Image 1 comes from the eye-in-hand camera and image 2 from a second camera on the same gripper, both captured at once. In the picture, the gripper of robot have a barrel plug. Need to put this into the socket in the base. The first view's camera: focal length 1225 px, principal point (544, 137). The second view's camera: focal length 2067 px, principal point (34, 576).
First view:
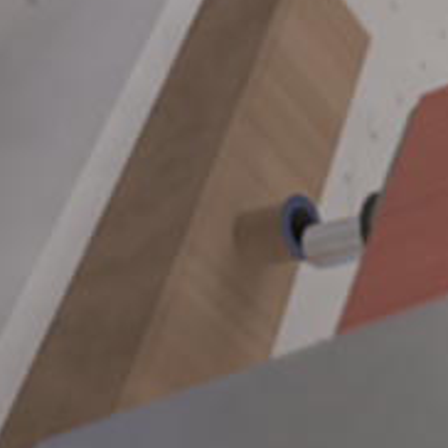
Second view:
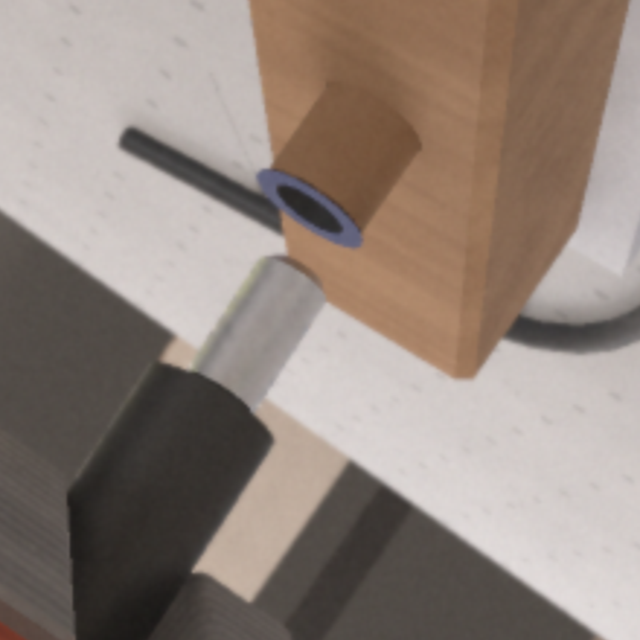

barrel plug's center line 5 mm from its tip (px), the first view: (344, 241)
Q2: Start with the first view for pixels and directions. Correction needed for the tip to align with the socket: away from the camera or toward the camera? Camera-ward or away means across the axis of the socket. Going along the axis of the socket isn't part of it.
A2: away
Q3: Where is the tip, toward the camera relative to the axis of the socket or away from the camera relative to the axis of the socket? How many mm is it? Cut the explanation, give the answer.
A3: toward, 8.1 mm
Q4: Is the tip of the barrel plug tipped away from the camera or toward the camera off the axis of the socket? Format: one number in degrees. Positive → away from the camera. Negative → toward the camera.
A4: 3.1
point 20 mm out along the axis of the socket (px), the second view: (152, 433)
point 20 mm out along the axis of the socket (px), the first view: (432, 198)
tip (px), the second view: (298, 271)
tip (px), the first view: (312, 248)
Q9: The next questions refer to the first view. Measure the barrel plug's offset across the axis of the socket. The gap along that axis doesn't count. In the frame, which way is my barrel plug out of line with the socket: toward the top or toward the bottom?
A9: bottom
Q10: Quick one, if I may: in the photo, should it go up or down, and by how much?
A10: Up, 2.8 mm
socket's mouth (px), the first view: (302, 227)
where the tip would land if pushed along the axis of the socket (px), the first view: (270, 257)
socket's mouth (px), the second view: (309, 208)
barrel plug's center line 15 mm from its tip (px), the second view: (179, 453)
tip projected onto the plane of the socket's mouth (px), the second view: (351, 195)
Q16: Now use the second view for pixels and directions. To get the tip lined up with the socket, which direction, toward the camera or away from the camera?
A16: away
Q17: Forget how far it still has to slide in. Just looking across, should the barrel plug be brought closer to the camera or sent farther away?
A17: farther away
